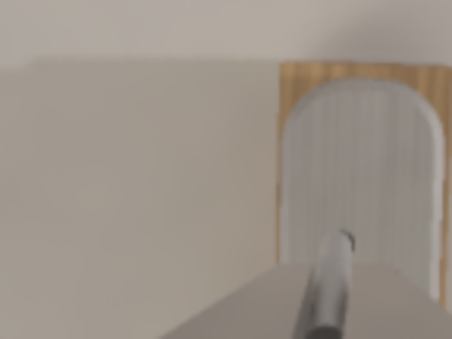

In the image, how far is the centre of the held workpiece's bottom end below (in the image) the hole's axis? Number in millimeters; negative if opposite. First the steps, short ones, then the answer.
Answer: Leading end at (336, 245), hole at (340, 244)
Gap along the axis ≈ 11.9 mm
Pushed straight in, it lands at (339, 231)
Its miss has a component of 13.3 px up in the image
Scale that way ≈ 6.43 px/mm
Offset = 13.3 / 6.43 = 2.1 mm
Final answer: -2.1
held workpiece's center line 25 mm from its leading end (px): (333, 279)
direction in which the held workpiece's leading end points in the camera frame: [-0.07, -0.16, 0.98]
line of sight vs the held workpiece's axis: 10°
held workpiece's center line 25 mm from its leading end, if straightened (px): (327, 281)
